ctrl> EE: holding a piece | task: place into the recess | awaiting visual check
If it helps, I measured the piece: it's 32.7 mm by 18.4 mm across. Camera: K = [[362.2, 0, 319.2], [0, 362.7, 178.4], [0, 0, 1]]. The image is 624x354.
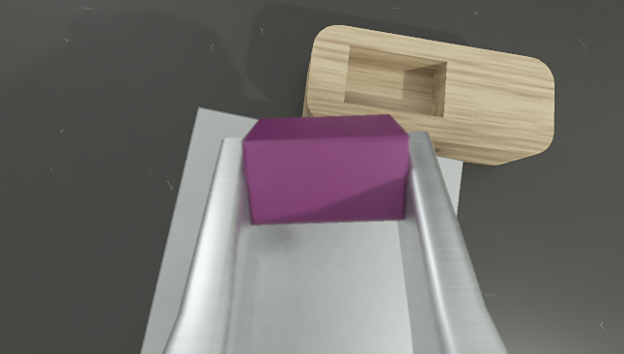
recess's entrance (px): (396, 81)
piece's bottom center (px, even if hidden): (325, 150)
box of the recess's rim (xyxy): [343, 45, 447, 117]
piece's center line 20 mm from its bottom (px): (326, 177)
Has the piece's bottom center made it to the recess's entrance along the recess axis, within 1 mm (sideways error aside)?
no
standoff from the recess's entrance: 21 mm
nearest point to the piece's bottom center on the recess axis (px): (421, 51)
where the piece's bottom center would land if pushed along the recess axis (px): (316, 164)
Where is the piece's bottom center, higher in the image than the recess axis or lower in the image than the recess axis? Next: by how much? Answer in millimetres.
lower, 29 mm
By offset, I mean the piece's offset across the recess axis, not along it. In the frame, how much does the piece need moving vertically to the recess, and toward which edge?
29 mm, toward the top edge
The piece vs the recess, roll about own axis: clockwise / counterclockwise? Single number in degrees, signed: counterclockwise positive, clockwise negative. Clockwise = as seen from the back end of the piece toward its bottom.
10
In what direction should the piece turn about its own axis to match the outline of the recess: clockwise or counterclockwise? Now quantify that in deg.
clockwise, 10 degrees
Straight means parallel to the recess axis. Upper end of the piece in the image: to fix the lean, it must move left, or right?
right
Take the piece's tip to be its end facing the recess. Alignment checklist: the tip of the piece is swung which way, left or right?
right
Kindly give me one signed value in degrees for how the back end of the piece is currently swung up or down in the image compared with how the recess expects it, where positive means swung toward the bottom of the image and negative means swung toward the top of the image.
+29°
